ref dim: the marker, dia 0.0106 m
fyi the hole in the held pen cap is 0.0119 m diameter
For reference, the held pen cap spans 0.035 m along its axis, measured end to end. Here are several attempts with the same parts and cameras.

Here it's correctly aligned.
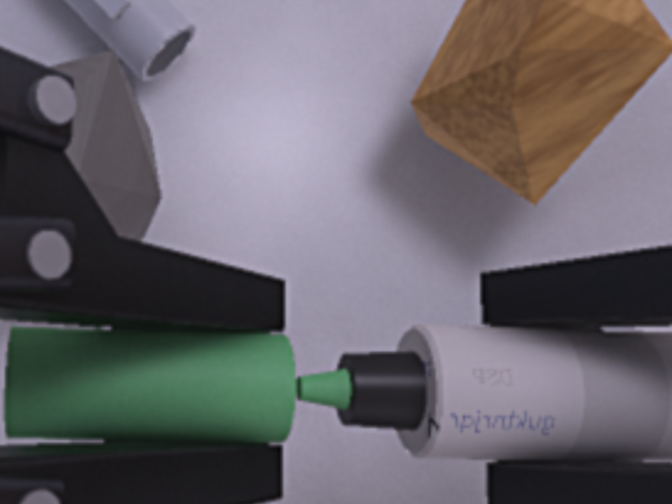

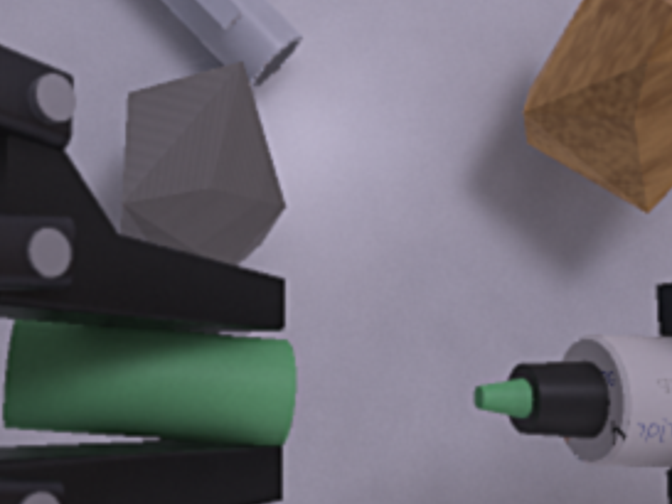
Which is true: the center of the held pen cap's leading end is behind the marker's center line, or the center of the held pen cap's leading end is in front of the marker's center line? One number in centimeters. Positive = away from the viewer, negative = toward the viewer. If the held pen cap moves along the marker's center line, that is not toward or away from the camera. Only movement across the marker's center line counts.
0.05
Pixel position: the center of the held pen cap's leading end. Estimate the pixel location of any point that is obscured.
[284, 393]

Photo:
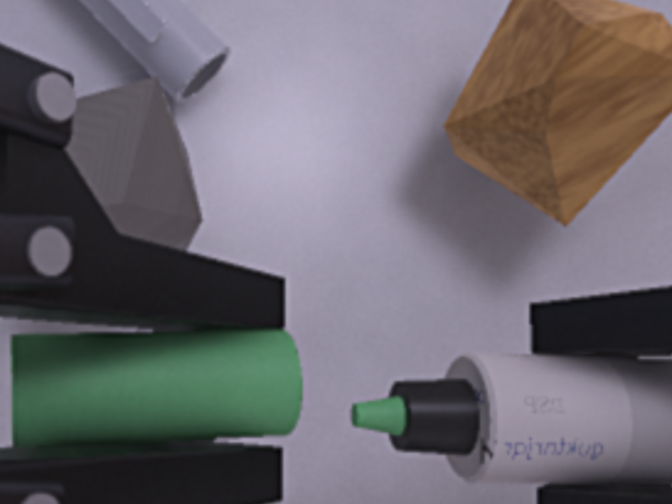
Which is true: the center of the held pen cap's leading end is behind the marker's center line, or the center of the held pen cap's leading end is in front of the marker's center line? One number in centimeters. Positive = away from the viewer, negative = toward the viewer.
-0.27
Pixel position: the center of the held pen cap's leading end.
[284, 381]

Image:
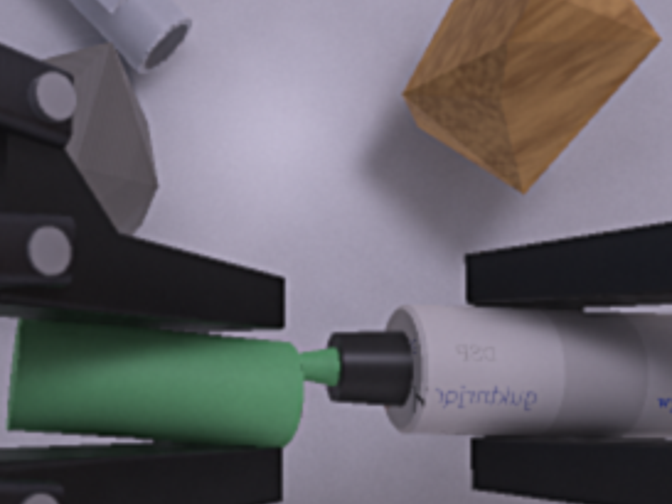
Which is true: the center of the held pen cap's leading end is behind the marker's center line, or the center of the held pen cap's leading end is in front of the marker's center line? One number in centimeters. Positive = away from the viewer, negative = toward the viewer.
-0.28
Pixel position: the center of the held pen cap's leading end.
[284, 395]

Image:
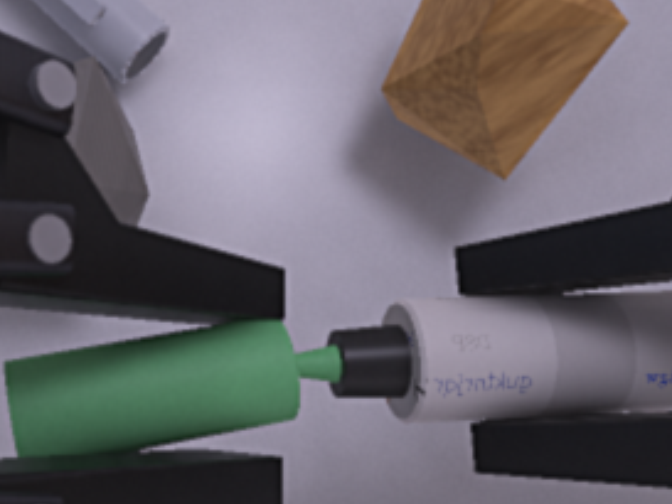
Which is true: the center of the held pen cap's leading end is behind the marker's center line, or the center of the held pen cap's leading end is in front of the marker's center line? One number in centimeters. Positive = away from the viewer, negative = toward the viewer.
-0.73
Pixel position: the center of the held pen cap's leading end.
[283, 366]

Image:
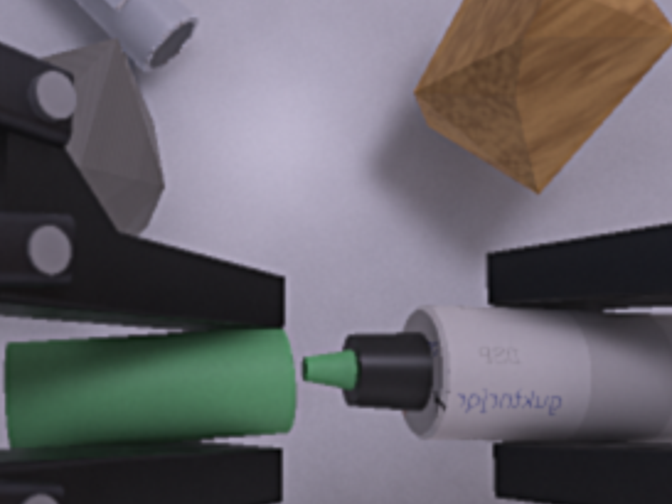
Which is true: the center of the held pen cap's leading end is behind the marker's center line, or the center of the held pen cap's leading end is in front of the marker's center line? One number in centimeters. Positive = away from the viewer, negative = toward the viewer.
0.07
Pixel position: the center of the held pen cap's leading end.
[284, 379]

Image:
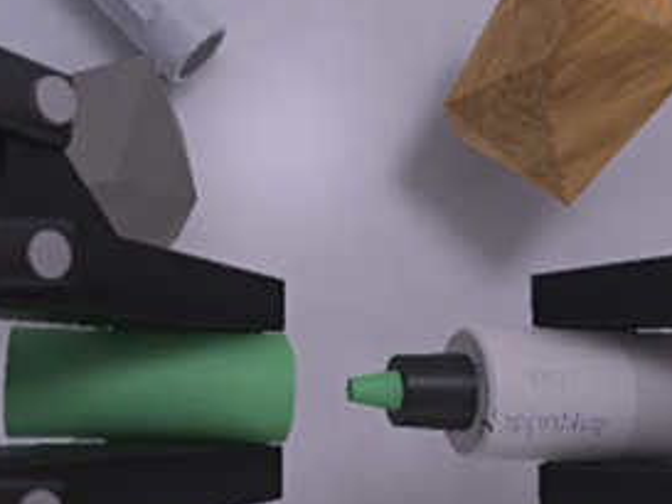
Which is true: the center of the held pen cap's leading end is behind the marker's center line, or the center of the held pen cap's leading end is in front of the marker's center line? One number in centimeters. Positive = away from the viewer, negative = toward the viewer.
0.00
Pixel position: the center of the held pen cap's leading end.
[284, 388]
